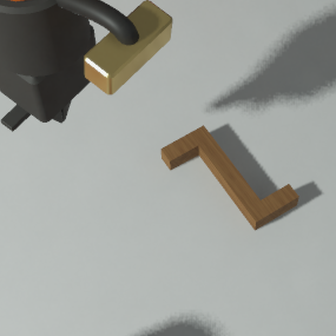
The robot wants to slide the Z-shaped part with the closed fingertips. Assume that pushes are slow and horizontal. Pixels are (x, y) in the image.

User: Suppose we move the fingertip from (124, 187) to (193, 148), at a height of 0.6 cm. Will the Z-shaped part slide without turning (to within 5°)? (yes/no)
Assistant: no
